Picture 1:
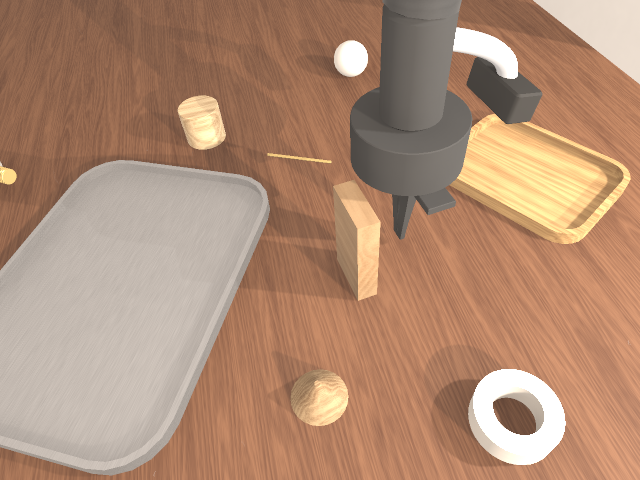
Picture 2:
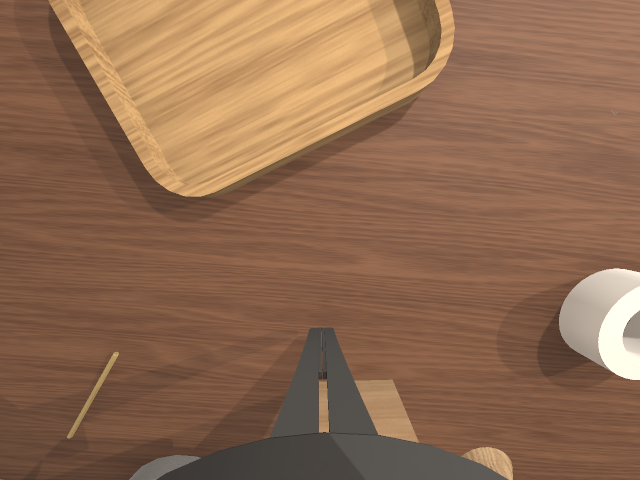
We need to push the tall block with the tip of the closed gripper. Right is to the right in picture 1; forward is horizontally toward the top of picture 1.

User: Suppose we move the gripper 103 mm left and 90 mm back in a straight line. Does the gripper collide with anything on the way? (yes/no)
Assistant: yes
